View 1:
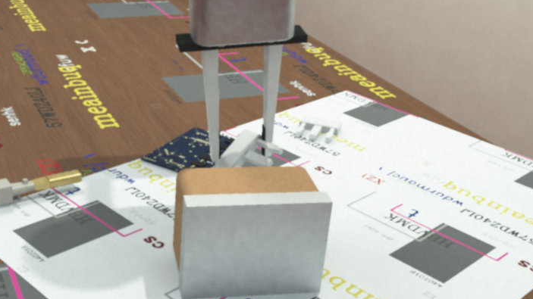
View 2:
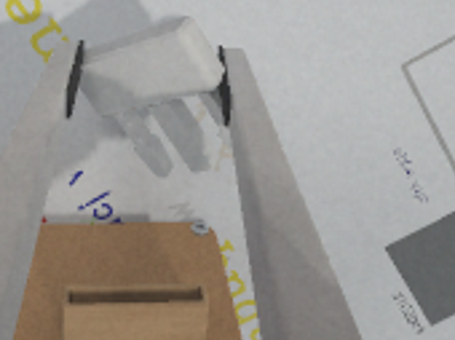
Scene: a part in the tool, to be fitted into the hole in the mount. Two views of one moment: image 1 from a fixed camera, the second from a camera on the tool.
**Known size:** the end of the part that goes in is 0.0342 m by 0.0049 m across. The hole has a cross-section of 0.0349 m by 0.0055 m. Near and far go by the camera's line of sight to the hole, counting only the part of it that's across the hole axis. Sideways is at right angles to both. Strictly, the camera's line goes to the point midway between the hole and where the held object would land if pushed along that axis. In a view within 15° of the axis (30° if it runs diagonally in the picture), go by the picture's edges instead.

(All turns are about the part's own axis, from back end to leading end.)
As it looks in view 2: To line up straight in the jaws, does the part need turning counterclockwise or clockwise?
counterclockwise
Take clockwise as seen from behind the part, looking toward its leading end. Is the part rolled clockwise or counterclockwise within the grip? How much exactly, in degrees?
29 degrees clockwise
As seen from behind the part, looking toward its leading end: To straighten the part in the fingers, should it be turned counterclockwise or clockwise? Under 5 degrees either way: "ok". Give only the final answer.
counterclockwise
